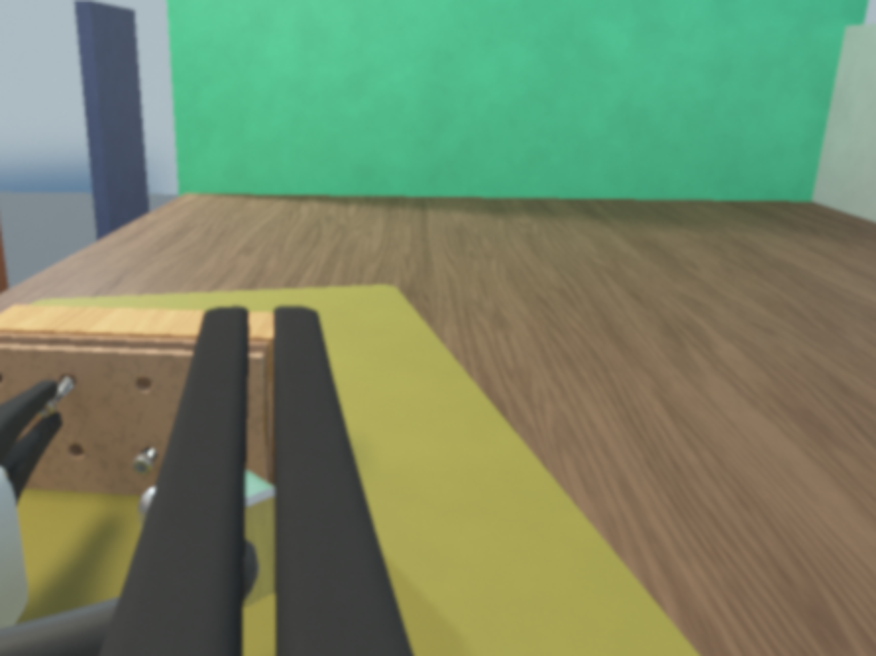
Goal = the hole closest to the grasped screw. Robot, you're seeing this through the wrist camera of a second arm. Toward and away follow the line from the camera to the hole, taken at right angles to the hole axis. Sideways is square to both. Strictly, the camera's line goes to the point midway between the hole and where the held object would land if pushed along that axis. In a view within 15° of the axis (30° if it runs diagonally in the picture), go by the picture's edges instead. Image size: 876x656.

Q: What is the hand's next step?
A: Move the grasped screw 0.6 mm up in the image and 0.7 mm closer to the camera. Then guide it straight in.
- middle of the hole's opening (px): (68,381)
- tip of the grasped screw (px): (67,383)
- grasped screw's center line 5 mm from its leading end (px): (62,388)
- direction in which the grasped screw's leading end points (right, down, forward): [0.11, -0.29, 0.95]
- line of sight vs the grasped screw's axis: 34°
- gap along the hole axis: 0.2 mm
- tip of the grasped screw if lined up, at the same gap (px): (67,381)
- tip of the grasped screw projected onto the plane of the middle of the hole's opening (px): (67,383)
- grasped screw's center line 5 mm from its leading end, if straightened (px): (62,388)
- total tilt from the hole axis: 1°
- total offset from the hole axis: 0.9 mm
